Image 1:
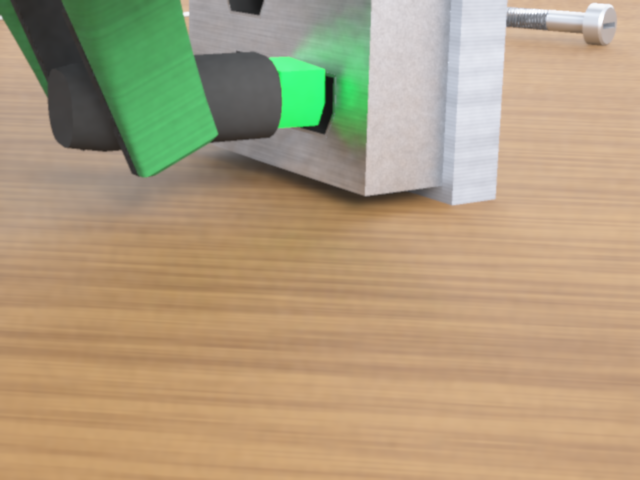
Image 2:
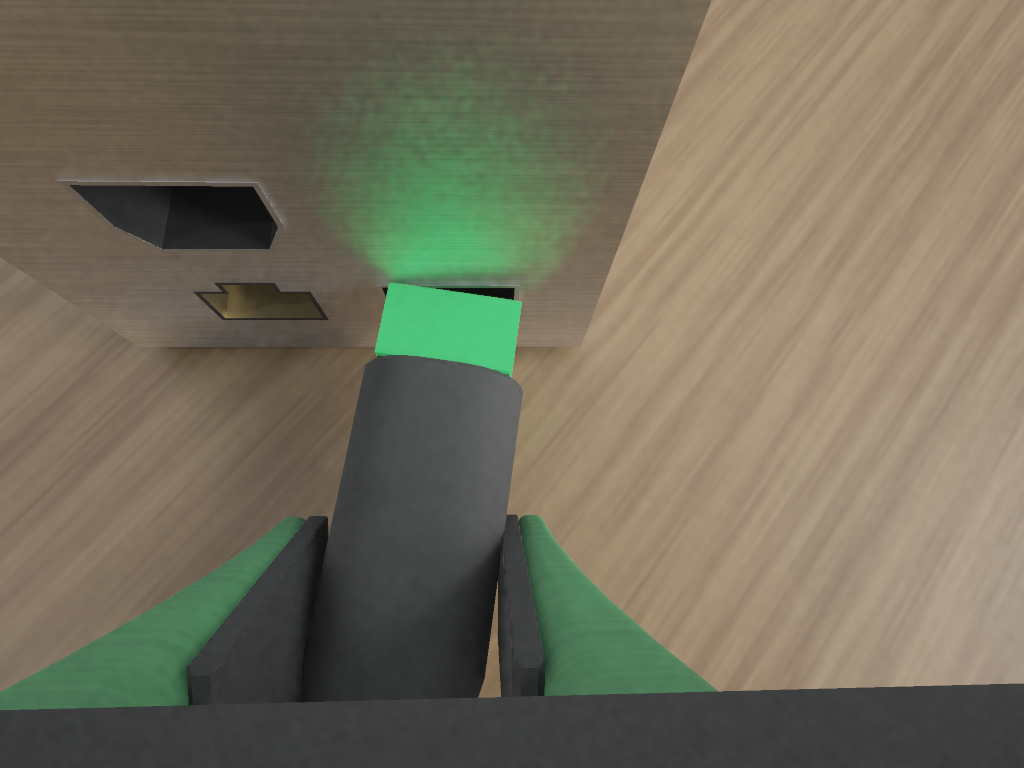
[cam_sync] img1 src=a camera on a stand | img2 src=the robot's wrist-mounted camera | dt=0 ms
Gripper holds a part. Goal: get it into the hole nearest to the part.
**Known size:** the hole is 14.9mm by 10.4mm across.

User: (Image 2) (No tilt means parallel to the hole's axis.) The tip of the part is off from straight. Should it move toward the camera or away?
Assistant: away
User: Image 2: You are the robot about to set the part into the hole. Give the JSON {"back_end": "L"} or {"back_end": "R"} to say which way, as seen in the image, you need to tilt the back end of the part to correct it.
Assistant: {"back_end": "R"}
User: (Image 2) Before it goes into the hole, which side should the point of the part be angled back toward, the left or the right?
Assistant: It should be angled back toward the left.
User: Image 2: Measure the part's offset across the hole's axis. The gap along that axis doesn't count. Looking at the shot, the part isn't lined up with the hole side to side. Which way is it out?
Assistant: Right
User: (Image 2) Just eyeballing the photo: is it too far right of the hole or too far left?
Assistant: It's too far right.
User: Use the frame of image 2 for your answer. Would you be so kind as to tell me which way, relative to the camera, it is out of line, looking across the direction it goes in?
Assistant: Toward the camera
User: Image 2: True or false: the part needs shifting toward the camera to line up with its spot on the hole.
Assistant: False
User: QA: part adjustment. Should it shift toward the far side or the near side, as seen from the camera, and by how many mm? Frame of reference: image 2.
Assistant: Far side, 2 mm
